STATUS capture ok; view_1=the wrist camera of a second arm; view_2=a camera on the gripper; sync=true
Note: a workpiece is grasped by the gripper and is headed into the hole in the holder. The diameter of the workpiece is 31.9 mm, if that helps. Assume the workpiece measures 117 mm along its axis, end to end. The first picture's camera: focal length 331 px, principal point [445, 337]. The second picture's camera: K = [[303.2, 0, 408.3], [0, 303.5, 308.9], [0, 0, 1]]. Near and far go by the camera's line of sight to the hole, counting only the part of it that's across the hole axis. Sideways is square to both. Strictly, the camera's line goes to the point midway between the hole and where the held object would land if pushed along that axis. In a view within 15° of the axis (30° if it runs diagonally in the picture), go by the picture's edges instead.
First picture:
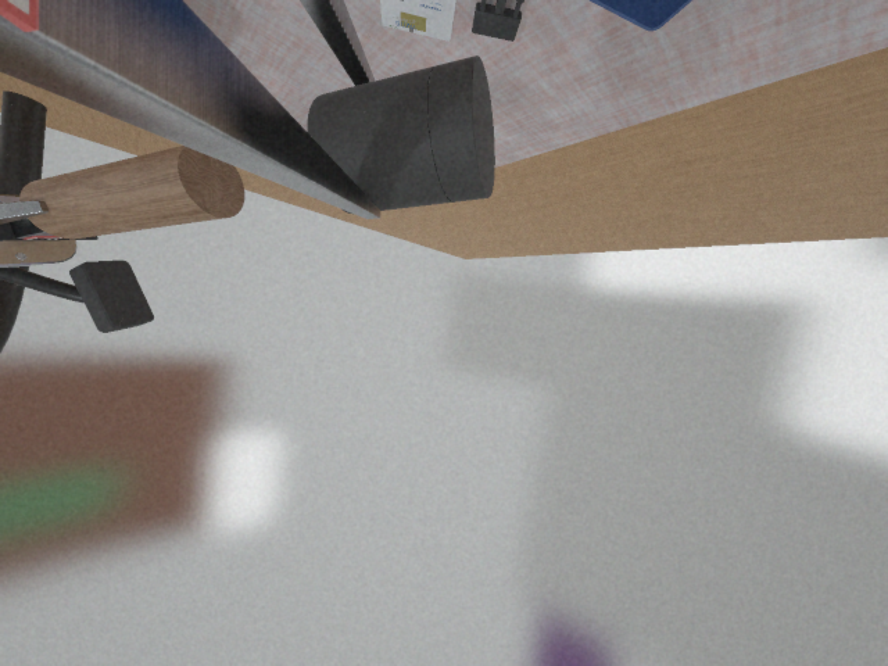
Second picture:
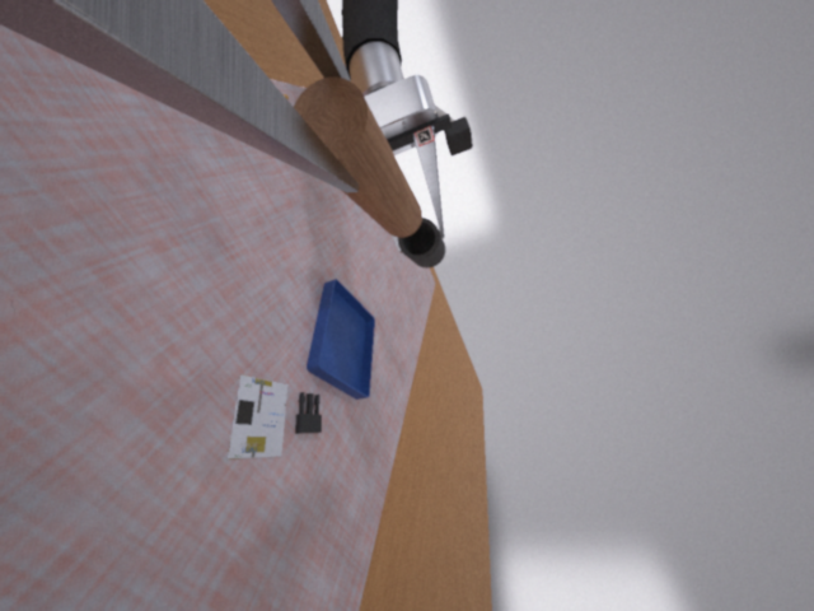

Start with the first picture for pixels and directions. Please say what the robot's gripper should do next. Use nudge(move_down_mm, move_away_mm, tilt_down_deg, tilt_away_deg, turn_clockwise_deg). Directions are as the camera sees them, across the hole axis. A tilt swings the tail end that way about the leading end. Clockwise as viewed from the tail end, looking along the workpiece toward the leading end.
nudge(-0.2, 0.0, 0, 0, 0)
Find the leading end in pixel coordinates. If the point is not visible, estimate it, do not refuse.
[214, 181]
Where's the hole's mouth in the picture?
[343, 158]
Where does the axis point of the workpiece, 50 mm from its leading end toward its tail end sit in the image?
[141, 195]
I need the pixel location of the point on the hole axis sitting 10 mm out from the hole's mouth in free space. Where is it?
[322, 162]
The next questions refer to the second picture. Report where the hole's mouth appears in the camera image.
[418, 238]
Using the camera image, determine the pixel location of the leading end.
[401, 216]
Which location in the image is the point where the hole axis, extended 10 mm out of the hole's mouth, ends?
[416, 235]
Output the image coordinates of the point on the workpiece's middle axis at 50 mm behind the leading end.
[381, 190]
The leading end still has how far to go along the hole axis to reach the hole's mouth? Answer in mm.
69.5 mm
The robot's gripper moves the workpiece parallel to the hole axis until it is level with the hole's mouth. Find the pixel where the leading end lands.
[418, 238]
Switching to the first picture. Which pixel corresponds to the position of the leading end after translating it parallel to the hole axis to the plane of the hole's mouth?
[343, 158]
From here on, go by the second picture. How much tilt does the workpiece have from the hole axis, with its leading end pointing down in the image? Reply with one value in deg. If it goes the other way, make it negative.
0
